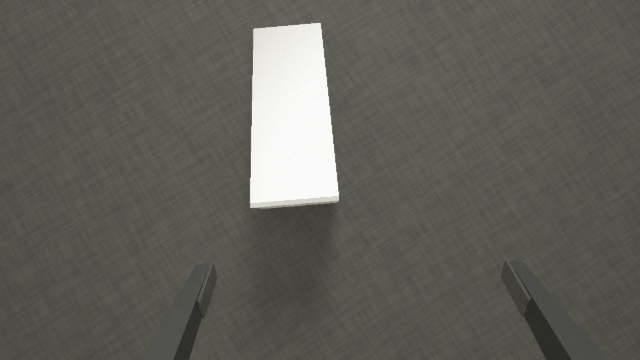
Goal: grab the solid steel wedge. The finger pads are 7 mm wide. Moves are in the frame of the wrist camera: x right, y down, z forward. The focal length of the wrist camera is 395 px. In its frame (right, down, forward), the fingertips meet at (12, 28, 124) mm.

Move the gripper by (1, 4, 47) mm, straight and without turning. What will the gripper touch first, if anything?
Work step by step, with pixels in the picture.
Path of the gripper's tip: (358, 269) to (349, 253)
Height above the table: 89 mm to 42 mm
Nothing is in the way.
Answer: Nothing
